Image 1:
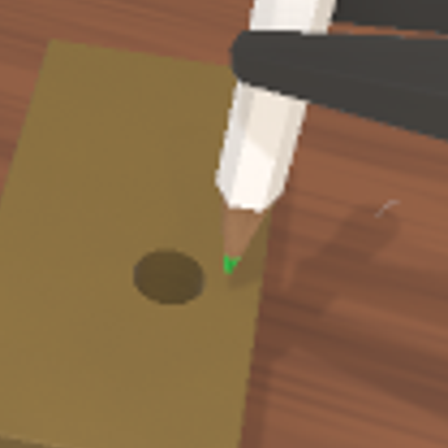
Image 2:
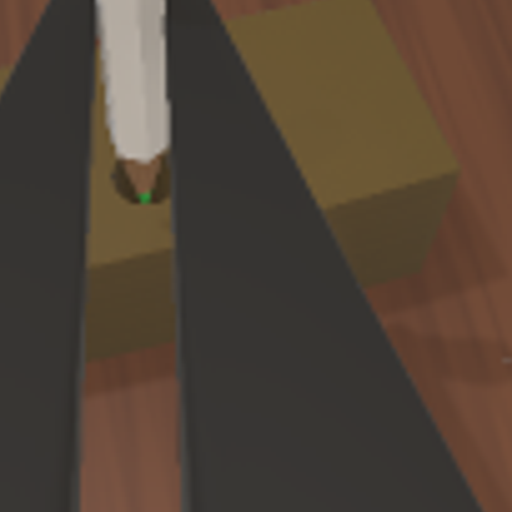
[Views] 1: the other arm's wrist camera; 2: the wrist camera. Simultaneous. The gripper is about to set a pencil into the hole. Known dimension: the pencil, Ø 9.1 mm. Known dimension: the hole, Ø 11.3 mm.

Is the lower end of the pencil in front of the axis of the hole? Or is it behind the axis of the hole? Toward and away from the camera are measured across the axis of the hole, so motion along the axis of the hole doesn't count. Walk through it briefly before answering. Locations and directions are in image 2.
Image 2: lower end at [145, 201], hole at [145, 176]
Image 1: lower end at [228, 271], hole at [168, 277]
Let g be the gap along the axis, d the offset away from image 2's camera, and s the offset to the right in image 2
s ≈ 0.0 mm
In image 2 it looks -4.0 mm out along the axis: 0.54 g + 0.84 d = -4.0
In image 1 it looks 8.4 mm across the axis (right is positive): -0.96 d + 0.3 s = 8.4
Solving: g = 6.2 mm, d = -8.8 mm
Answer: In front

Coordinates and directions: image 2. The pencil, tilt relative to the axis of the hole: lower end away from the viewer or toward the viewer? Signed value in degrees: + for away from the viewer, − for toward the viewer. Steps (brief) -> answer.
Lower end at [145, 201]
30 mm back along its center line: [136, 91]
If it were straight, that would be at [147, 88]
The difference has a component of 2.8 px toward the viewer
At about 5.76 px/mm, that's 2.8 / 5.76 = 0.5 mm
Its back end leans asin(0.5 / 30) = 1° that way, so its lower end points away from the viewer
Answer: 1
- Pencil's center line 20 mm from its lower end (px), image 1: [250, 179]
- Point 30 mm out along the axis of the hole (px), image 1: [196, 131]
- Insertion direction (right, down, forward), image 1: [0.02, 0.61, 0.79]
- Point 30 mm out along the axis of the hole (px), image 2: [147, 66]
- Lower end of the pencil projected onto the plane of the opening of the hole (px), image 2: [144, 221]
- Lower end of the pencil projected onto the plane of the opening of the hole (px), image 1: [221, 299]
